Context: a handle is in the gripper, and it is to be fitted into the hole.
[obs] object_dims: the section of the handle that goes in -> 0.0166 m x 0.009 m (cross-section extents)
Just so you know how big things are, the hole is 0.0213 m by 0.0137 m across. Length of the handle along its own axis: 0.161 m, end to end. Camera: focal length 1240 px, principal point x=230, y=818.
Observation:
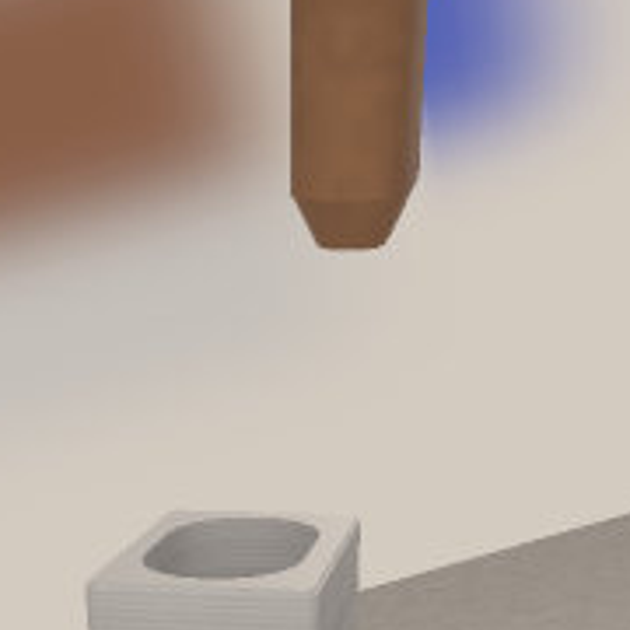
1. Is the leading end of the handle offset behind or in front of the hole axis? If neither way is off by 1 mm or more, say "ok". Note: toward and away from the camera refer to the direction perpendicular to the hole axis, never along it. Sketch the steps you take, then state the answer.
Leading end at x=355, y=238, hole at x=233, y=545
Gap along the axis ≈ 23.7 mm
Pushed straight in, it lands at x=349, y=529
Its miss has a component of 14.3 px away from the viewer
Scale that way ≈ 2.77 px/mm
Offset = 14.3 / 2.77 = 5.2 mm
Answer: Behind
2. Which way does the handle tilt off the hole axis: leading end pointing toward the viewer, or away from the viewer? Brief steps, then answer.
If it were straight, the handle would be seen about 88° from end-on
It's seen about 80° from end-on
Its tail end leans 88 - 80 = 8° toward the viewer, so its leading end points away from the viewer
Answer: Away
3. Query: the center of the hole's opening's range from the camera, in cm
11.0 cm
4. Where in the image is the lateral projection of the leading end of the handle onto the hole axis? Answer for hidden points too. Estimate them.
x=226, y=243
